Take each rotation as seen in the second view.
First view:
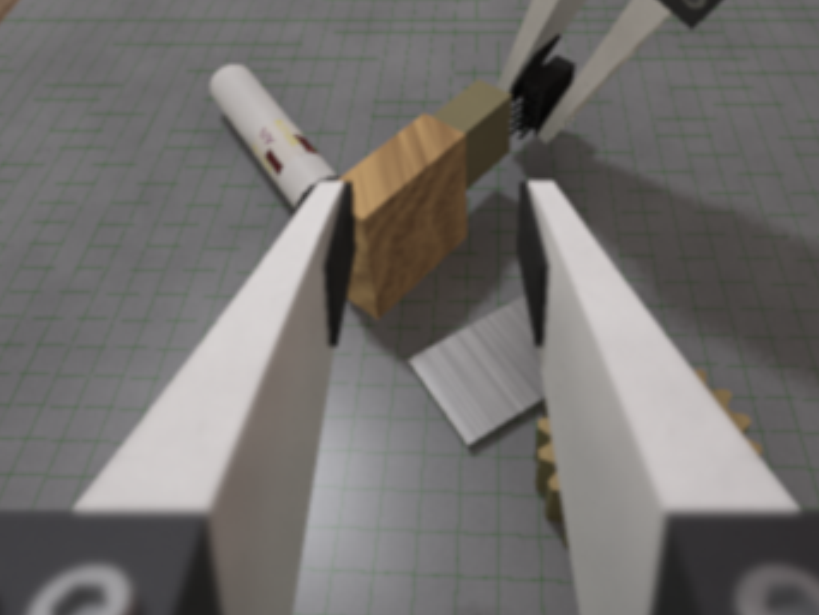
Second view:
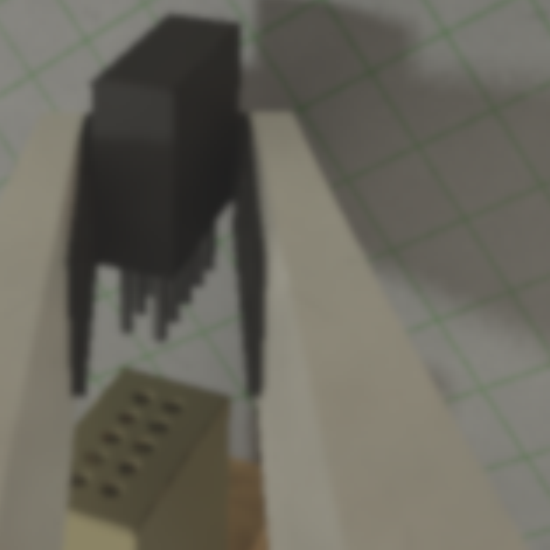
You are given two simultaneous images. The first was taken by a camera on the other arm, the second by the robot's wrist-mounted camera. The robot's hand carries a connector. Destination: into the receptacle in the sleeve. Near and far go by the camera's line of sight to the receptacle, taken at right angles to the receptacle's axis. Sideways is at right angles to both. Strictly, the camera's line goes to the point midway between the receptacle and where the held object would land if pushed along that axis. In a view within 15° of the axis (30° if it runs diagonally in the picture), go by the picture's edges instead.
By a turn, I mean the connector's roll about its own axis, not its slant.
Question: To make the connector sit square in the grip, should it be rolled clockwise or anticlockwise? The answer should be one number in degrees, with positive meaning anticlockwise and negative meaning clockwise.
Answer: +22

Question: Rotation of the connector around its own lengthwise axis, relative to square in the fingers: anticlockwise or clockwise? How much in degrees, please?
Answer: 22 degrees clockwise
